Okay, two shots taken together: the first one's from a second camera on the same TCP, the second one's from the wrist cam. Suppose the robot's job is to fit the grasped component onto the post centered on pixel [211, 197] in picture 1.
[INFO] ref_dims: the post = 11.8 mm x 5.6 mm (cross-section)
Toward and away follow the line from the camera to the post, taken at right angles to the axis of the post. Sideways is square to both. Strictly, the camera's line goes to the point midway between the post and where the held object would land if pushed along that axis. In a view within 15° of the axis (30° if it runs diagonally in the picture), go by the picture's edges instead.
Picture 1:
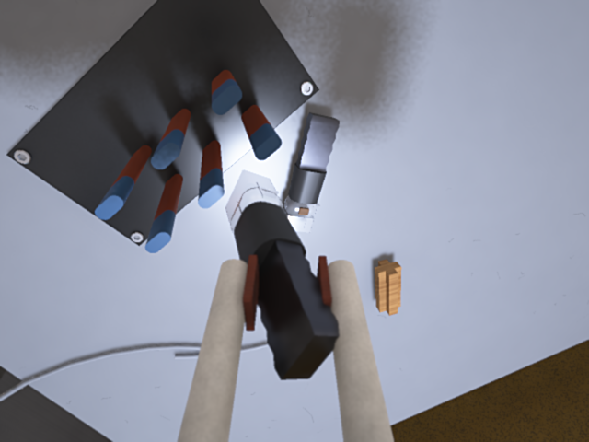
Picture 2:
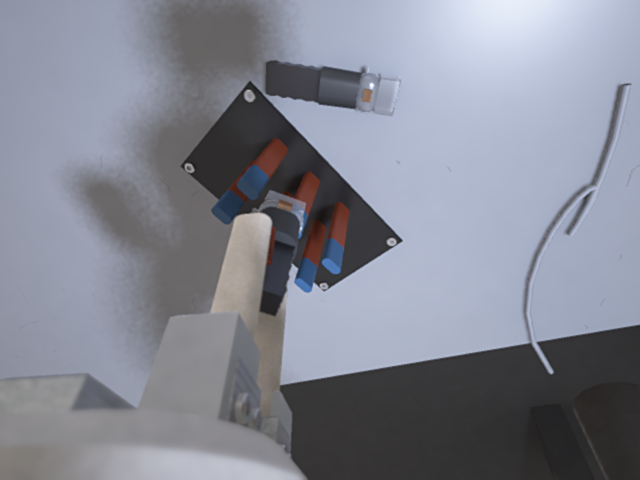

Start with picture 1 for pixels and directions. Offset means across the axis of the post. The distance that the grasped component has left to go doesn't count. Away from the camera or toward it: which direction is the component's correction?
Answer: Away from the camera.
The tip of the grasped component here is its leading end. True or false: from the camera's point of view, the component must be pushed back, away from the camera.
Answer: True
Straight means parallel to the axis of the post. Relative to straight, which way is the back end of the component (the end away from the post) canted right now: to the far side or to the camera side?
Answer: Far side
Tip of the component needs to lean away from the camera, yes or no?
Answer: Yes
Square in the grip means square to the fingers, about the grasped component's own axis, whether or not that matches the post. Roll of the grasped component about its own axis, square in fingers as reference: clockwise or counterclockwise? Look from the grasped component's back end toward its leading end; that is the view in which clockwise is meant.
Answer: Clockwise
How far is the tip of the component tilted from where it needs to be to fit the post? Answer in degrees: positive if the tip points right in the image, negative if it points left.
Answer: -5°
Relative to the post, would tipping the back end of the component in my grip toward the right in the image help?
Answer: No
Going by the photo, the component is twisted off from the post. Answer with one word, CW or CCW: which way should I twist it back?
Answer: CW
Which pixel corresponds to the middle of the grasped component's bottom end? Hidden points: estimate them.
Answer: [247, 193]
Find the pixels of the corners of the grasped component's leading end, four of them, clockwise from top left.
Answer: [242, 168], [270, 178], [251, 215], [224, 208]
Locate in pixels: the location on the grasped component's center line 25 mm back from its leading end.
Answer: [262, 231]
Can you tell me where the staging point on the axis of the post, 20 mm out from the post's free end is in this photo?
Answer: [211, 222]
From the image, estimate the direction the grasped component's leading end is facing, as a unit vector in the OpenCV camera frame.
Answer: [-0.31, -0.57, 0.76]
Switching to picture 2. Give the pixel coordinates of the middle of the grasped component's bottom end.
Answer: [284, 207]
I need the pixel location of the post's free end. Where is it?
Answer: [291, 230]
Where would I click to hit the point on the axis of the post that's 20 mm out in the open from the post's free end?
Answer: [282, 253]
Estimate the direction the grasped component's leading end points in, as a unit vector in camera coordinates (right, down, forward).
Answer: [0.03, -0.46, 0.89]
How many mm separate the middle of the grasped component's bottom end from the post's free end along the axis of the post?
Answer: 1.5 mm
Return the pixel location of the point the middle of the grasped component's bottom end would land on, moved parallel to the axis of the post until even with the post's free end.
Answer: [284, 205]
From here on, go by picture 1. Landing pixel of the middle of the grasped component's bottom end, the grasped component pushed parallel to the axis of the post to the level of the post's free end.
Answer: [247, 191]
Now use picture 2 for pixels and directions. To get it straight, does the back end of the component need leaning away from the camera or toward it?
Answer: Away from the camera
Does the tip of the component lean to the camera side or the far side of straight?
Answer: It leans to the far side, by 8°.
